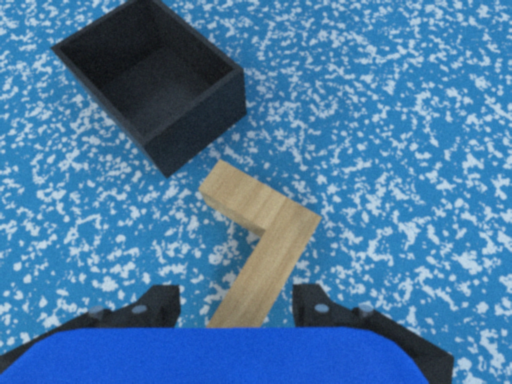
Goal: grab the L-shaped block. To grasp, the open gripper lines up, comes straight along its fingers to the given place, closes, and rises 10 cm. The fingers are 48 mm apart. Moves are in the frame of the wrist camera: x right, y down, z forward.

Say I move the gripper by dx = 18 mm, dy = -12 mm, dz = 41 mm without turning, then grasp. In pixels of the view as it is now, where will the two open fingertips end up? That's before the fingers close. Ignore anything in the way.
(230, 251) and (314, 251)

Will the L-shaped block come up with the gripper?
Yes

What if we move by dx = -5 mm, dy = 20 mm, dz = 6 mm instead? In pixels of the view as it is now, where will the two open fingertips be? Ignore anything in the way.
(173, 337) and (280, 337)

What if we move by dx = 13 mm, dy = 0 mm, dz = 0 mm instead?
(210, 298) and (322, 297)

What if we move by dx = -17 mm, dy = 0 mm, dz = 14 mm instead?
(153, 287) and (253, 287)

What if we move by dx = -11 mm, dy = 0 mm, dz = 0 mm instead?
(155, 298) and (266, 298)

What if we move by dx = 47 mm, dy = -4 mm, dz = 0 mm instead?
(290, 289) and (401, 289)

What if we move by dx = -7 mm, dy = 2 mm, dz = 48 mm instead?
(189, 271) and (270, 271)
